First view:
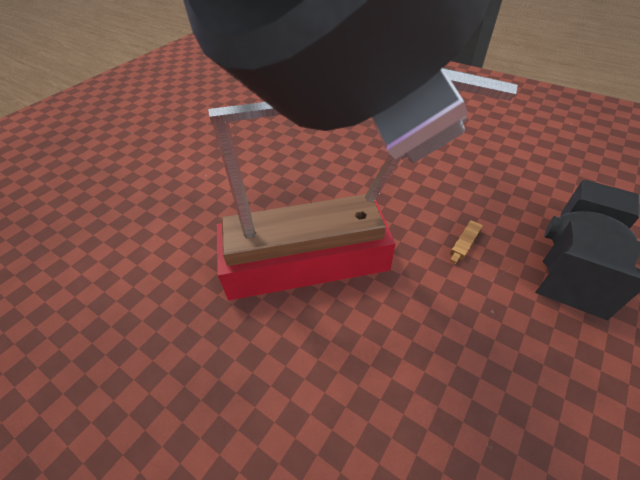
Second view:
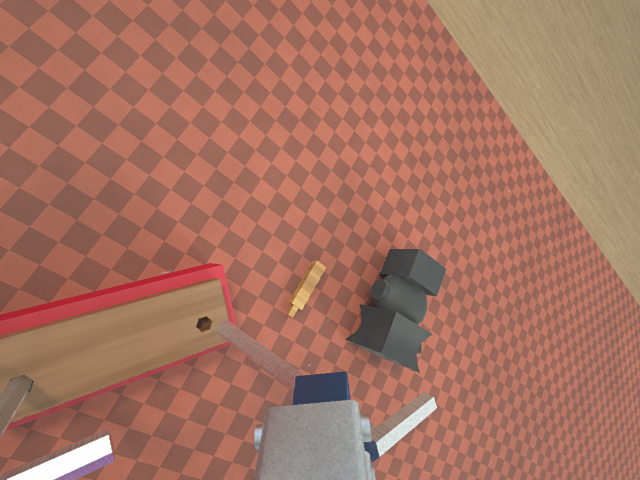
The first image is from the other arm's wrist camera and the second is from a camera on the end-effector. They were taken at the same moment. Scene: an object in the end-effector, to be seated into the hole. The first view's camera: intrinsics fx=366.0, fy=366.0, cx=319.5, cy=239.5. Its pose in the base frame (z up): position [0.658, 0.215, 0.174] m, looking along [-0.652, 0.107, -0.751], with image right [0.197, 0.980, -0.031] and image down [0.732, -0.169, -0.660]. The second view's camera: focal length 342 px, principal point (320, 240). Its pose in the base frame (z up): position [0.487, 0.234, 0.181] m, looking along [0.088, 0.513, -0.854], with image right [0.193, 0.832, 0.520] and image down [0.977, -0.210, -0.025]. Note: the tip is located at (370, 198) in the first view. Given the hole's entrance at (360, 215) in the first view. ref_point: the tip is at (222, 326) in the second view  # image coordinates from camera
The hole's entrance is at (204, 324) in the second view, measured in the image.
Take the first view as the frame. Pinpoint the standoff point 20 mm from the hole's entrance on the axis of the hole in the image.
(362, 186)
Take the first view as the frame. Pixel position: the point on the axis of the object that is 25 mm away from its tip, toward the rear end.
(388, 168)
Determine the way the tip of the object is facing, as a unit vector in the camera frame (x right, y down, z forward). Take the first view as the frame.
[-0.21, 0.45, 0.87]
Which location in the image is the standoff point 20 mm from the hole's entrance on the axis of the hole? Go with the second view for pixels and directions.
(217, 334)
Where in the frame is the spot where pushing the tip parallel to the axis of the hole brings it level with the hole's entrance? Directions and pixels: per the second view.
(214, 321)
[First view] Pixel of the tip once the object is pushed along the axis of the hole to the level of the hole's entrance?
(368, 214)
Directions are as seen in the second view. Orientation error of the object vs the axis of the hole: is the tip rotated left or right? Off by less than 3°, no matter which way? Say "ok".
Left
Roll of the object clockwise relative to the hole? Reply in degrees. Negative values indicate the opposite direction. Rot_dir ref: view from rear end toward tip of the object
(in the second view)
11
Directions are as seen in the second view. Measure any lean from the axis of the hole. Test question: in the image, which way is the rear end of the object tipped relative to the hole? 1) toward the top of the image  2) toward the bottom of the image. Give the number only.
2
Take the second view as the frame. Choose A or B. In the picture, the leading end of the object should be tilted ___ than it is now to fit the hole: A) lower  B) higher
A
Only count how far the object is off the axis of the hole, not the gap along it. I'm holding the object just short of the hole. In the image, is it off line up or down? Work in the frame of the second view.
up
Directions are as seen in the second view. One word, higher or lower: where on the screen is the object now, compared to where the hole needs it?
higher
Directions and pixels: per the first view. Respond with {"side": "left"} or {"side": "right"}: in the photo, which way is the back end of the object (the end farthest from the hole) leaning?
{"side": "right"}
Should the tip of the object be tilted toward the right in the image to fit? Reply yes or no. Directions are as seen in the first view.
yes
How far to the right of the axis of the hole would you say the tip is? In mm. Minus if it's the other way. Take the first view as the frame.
4.0
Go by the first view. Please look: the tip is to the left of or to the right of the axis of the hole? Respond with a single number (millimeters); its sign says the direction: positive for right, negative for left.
4.0
